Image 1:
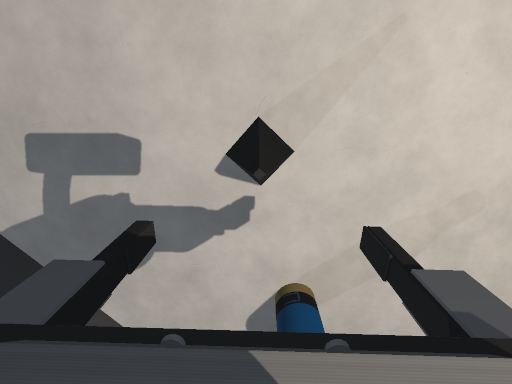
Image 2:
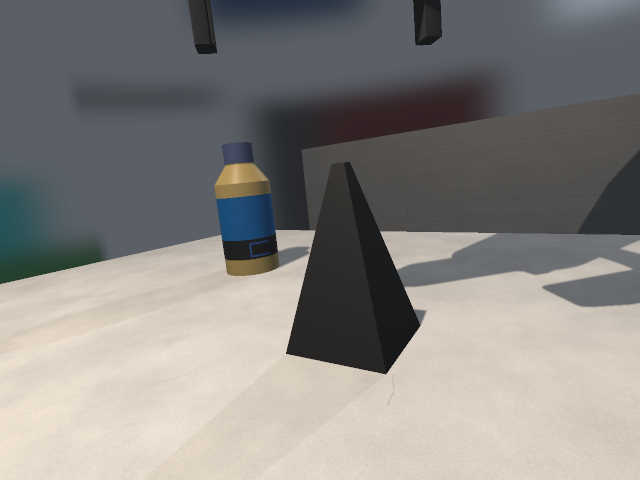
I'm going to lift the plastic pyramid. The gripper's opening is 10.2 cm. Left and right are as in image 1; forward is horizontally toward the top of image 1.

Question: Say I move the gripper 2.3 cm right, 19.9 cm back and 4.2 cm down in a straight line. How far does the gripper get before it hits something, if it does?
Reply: All the way
